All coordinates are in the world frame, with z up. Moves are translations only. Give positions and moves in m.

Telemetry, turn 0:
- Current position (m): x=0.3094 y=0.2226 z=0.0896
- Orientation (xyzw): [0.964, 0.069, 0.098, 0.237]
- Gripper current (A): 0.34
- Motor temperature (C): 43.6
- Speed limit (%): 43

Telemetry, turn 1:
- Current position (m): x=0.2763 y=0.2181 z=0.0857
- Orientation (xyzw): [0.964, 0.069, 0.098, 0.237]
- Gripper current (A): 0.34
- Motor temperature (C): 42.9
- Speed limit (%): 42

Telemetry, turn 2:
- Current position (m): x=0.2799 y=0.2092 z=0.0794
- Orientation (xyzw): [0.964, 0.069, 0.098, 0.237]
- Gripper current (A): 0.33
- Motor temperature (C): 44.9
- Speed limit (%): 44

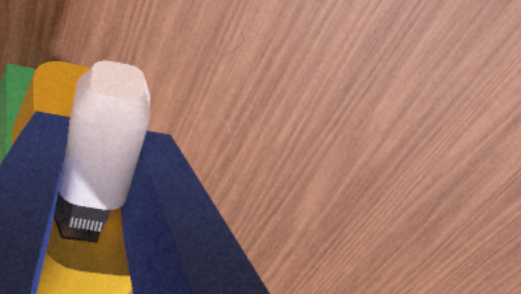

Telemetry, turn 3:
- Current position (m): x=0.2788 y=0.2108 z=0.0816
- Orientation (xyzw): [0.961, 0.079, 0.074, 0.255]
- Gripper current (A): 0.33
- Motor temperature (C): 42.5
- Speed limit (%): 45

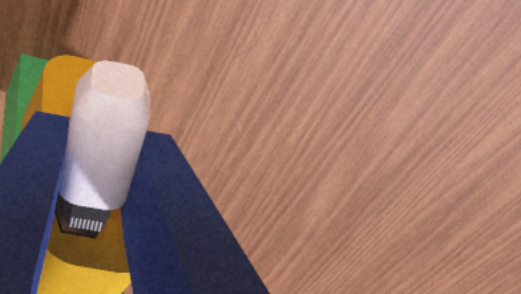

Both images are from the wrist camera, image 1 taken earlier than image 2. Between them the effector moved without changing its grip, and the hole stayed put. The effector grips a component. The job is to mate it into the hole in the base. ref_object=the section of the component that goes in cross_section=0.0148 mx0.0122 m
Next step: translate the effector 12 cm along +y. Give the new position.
x=0.2788 y=0.3308 z=0.0816
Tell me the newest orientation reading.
[0.961, 0.079, 0.074, 0.255]
